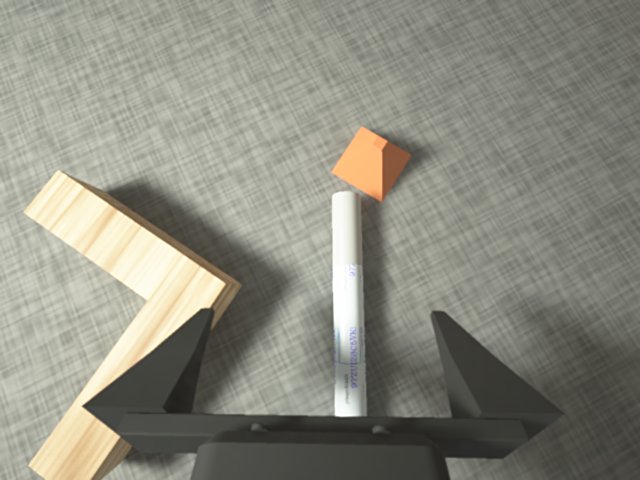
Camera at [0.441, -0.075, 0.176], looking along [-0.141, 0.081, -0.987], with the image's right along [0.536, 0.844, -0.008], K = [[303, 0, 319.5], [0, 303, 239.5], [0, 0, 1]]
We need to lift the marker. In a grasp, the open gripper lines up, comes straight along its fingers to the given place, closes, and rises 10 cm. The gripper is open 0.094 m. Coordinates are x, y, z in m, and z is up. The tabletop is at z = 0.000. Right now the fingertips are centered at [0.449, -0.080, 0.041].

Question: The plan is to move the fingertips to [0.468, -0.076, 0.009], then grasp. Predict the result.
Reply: It's held firmly, and lifts cleanly.
